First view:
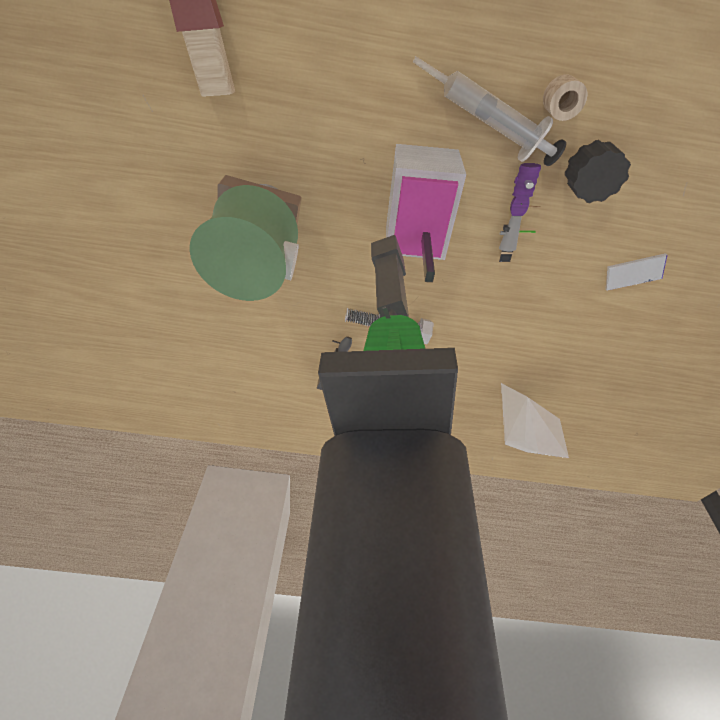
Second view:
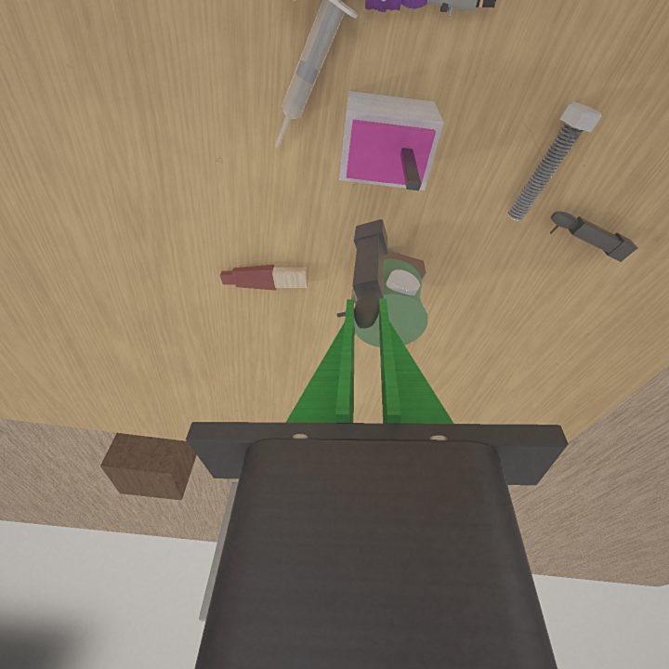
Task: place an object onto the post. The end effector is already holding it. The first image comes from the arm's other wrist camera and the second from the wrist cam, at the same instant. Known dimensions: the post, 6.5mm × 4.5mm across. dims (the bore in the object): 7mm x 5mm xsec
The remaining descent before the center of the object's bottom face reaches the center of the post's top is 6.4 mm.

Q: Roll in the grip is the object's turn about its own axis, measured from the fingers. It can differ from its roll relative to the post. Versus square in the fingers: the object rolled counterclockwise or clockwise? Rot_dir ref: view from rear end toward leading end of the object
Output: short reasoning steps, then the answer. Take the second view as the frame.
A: Across its leading end, its midline runs from (358, 236) to (385, 229)
Square in the fingers, that would run from (357, 233) to (386, 232)
So it's rolled about 15° counterclockwise
=> counterclockwise

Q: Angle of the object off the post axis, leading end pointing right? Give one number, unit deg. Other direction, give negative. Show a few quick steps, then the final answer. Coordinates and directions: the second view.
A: Leading end at (371, 232)
50 mm back along its center line: (368, 291)
If it were straight, that would be at (373, 297)
The difference has a component of 4.8 px left
At about 2.44 px/mm, that's 4.8 / 2.44 = 2.0 mm
Its rear end leans asin(2.0 / 50) = 2° that way, so its leading end points right
=> 2

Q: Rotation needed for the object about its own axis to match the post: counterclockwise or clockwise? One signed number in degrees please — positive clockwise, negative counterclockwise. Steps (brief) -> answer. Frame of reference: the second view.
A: Across its leading end, its midline runs from (358, 236) to (385, 229)
Matched to the post, that would run from (358, 230) to (385, 234)
So it's rolled about 25° counterclockwise
=> 25

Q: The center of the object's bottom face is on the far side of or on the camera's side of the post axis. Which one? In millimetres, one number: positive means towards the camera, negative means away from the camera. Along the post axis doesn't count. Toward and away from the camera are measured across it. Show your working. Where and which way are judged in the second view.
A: The second view: leading end at (371, 232), post at (413, 185)
The first view: leading end at (387, 251), post at (429, 277)
Let g be the gap along the axis, d the offset away from the second view's camera, and s the offset to the right in the second view
s ≈ -22.5 mm
In the second view it looks 15.8 mm out along the axis: 0.43 g + 0.89 d + 0.12 s = 15.8
In the first view it looks -14.5 mm out along the axis: 0.56 g + 0.03 d + 0.83 s = -14.5
Solving: g = 6.5 mm, d = 17.6 mm
=> -17.6

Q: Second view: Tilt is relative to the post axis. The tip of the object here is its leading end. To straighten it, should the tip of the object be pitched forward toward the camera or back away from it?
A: The tip should be pitched forward toward the camera.

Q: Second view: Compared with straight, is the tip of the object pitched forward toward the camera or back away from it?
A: The tip is pitched back away from the camera.

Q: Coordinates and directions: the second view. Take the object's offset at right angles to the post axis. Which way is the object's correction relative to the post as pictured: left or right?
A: Right

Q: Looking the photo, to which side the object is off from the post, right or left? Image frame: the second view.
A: Left

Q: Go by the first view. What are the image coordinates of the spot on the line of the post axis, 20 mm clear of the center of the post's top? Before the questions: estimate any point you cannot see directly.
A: (432, 300)

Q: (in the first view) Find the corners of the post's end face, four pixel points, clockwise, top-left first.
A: (426, 271), (435, 272), (432, 282), (424, 282)

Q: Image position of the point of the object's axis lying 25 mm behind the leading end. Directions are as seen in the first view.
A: (390, 279)

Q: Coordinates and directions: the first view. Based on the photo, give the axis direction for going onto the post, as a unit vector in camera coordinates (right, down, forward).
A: [0.06, -0.71, 0.70]

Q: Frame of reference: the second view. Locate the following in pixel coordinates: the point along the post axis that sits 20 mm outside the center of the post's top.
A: (418, 206)

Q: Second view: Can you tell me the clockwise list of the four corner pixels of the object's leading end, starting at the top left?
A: (355, 225), (382, 218), (388, 239), (361, 246)

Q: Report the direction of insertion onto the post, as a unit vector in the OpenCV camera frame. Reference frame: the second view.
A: [0.05, -0.72, 0.69]

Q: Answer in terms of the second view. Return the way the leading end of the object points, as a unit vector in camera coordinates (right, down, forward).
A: [0.11, -0.68, 0.73]

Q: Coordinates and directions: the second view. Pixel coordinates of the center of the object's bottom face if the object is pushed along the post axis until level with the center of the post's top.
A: (371, 226)

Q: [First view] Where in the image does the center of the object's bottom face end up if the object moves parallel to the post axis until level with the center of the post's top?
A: (387, 244)

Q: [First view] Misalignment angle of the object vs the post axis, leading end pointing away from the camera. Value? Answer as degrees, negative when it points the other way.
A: 3

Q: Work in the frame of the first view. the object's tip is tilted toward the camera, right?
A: no
